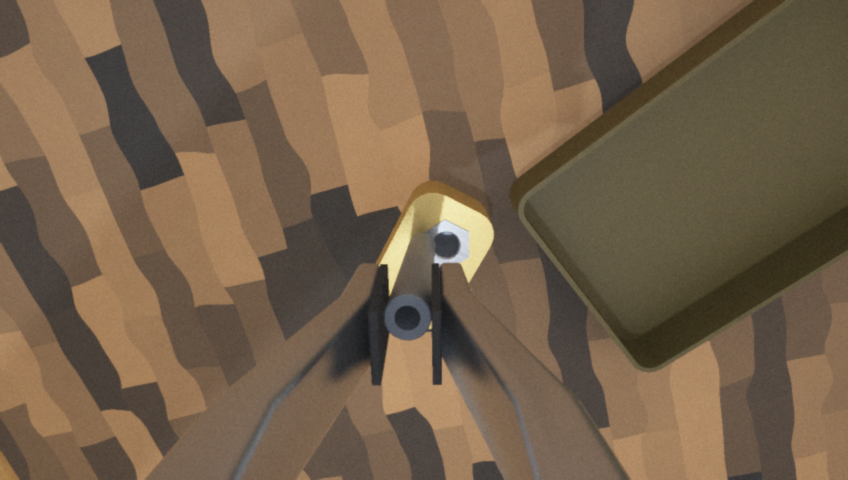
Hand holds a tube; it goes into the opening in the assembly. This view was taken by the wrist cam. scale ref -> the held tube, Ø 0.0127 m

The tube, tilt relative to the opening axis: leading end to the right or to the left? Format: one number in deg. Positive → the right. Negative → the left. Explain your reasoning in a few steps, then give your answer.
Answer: Leading end at x=422, y=245
50 mm back along its center line: x=417, y=268
If it were straight, that would be at x=419, y=288
The difference has a component of 1.8 px to the left
At about 2.62 px/mm, that's 1.8 / 2.62 = 0.7 mm
Its tail end leans asin(0.7 / 50) = 1° that way, so its leading end points to the right
So: +1

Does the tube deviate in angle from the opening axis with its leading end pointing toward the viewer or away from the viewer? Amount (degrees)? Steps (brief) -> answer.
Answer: Leading end at x=422, y=245
50 mm back along its center line: x=417, y=268
If it were straight, that would be at x=419, y=288
The difference has a component of 20.0 px toward the viewer
At about 2.41 px/mm, that's 20.0 / 2.41 = 8.3 mm
Its tail end leans asin(8.3 / 50) = 10° that way, so its leading end points away from the viewer
So: 10 degrees away

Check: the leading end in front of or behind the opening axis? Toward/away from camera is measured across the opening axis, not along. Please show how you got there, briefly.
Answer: Leading end at x=422, y=245, opening at x=445, y=245
Gap along the axis ≈ 3.4 mm
Pushed straight in, it lands at x=422, y=243
Its miss has a component of 2.7 px toward the viewer
Scale that way ≈ 1.95 px/mm
Offset = 2.7 / 1.95 = 1.4 mm
So: In front
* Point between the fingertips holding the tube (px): x=410, y=294
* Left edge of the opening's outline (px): x=432, y=245
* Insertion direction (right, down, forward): [0.01, -0.32, 0.95]
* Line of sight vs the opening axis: 20 degrees
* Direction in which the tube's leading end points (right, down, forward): [0.03, -0.16, 0.99]
